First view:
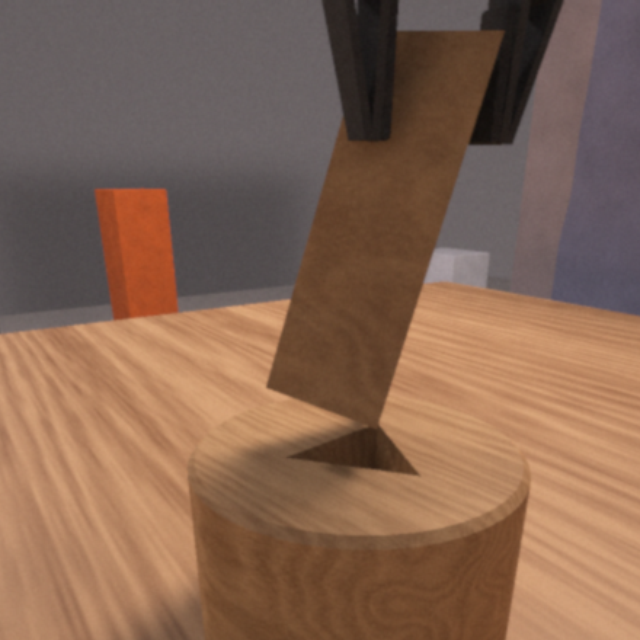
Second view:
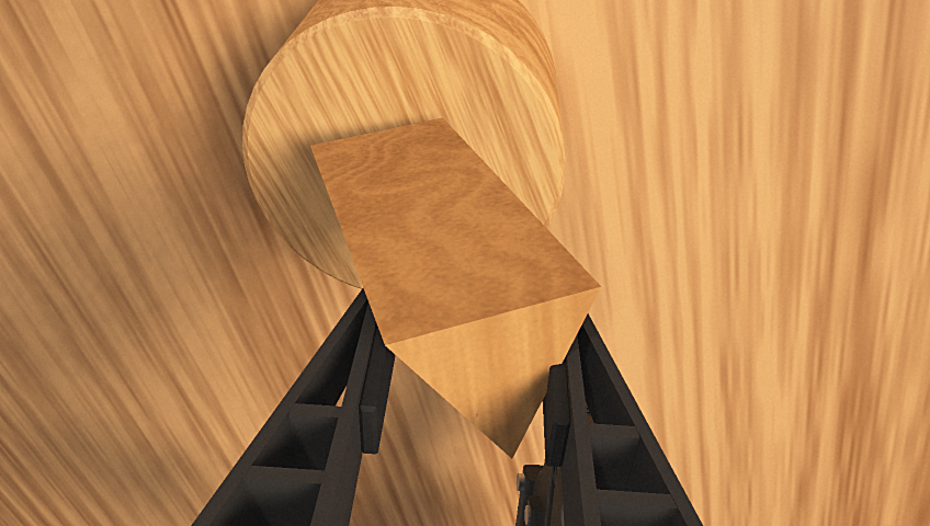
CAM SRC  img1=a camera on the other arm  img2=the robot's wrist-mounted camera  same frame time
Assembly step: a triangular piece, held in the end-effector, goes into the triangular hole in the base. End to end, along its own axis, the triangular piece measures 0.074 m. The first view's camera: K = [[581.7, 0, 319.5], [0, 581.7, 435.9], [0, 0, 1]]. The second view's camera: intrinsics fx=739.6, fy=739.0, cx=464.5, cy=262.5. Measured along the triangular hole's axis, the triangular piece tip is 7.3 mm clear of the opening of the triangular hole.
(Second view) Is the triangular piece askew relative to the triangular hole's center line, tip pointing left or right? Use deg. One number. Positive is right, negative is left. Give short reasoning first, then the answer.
Tip at (384, 167)
50 mm back along its center line: (450, 279)
If it were straight, that would be at (336, 317)
The difference has a component of 98.3 px right
At about 6.48 px/mm, that's 98.3 / 6.48 = 15.2 mm
Its rear end leans asin(15.2 / 50) = 18° that way, so its tip points left
=> -18
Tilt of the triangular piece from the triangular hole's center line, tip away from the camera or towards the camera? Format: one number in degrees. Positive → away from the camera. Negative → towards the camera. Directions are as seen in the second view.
13
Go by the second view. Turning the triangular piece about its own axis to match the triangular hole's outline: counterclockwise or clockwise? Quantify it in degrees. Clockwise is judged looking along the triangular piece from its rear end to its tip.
16 degrees counterclockwise
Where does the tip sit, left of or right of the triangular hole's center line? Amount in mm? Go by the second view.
4.7 mm left
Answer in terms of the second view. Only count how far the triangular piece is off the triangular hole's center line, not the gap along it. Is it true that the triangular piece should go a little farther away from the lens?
Yes
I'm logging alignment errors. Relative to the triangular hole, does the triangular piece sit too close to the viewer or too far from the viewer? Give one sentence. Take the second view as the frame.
It sits too close to the viewer.
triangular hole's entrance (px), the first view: (360, 450)
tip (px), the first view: (336, 409)
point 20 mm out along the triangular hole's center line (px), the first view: (363, 359)
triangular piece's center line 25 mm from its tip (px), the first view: (371, 296)
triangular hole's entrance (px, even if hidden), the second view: (403, 181)
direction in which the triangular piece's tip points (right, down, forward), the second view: [-0.30, -0.45, 0.84]
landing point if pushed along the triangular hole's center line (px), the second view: (389, 152)
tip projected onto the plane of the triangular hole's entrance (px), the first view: (336, 439)
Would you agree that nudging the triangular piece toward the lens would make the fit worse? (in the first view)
No
